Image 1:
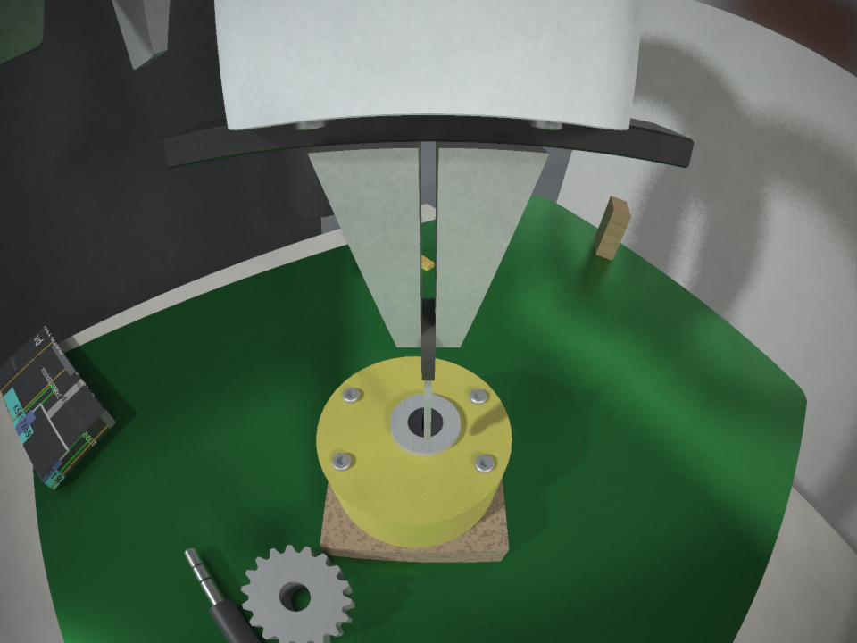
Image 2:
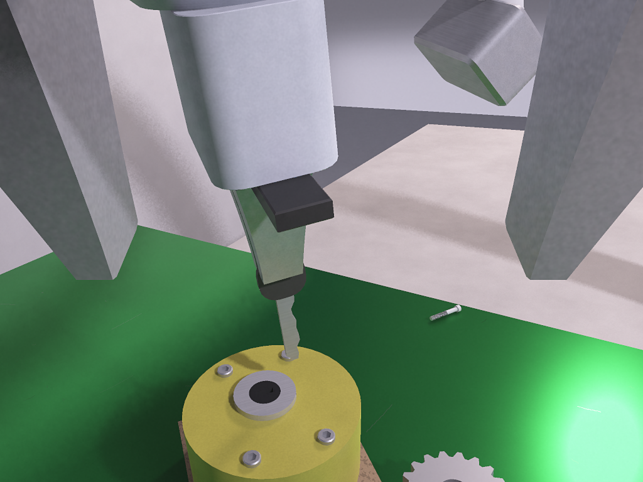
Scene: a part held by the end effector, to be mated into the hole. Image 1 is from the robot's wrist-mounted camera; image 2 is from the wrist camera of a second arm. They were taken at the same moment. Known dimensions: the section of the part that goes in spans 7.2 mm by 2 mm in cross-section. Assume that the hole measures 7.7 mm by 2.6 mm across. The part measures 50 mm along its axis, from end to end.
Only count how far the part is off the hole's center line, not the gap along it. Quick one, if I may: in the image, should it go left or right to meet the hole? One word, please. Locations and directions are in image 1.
left
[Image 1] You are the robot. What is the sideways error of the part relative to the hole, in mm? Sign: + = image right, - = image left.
+1 mm
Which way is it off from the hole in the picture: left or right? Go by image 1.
Right
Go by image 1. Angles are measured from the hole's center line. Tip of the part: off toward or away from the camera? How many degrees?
Toward, 5°
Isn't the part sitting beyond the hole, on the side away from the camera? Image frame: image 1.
No
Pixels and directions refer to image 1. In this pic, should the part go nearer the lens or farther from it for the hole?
Farther
